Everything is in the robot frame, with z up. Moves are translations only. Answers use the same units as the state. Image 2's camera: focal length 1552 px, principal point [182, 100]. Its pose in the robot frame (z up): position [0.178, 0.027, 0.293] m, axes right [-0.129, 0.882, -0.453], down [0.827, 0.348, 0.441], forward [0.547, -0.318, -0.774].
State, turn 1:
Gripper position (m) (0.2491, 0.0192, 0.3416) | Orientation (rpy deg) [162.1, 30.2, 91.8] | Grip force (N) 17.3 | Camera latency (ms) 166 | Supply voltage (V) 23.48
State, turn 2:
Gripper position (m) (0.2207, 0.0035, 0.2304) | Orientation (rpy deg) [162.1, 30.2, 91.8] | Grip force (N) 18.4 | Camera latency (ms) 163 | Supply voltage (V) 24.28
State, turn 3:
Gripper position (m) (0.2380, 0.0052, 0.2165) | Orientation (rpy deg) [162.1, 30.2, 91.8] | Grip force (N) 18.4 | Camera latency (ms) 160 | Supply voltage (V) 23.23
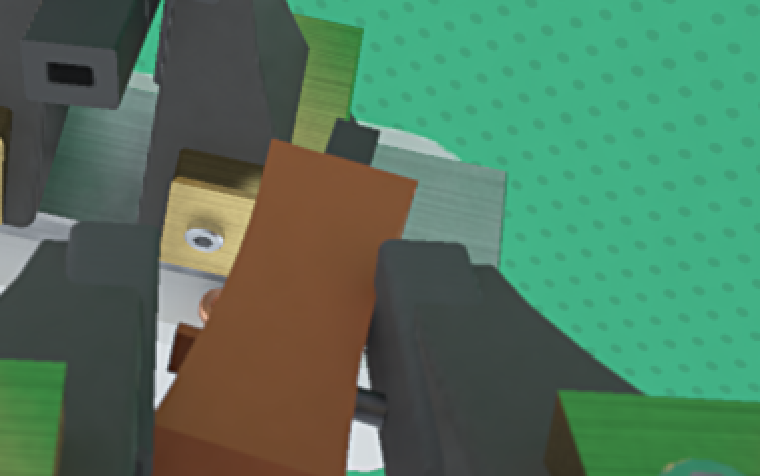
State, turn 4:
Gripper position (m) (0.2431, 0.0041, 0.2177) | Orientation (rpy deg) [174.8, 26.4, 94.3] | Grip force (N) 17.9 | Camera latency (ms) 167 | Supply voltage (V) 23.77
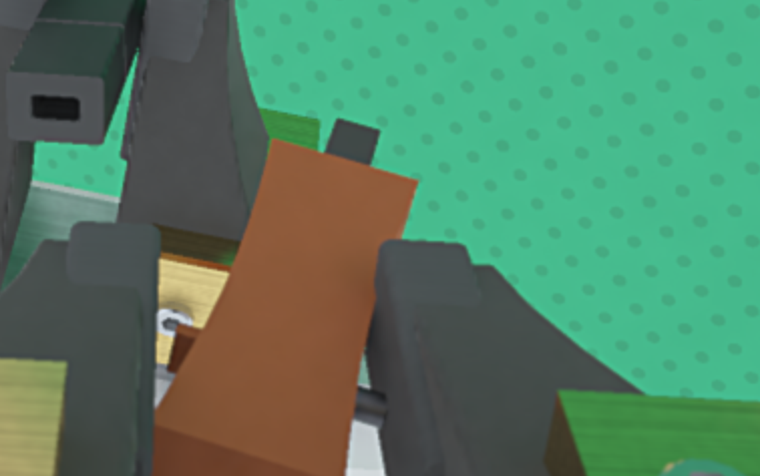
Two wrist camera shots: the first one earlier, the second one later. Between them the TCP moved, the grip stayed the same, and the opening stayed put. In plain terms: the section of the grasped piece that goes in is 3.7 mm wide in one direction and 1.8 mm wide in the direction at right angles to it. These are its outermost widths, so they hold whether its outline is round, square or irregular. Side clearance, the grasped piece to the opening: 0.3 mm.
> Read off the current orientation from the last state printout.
[174.8, 26.4, 94.3]
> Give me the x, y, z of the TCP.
(0.2431, 0.0041, 0.2177)
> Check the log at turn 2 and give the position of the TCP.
(0.2207, 0.0035, 0.2304)
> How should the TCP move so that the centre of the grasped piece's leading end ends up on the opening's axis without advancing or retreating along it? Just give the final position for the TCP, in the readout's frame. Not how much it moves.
(0.2505, -0.0196, 0.2268)
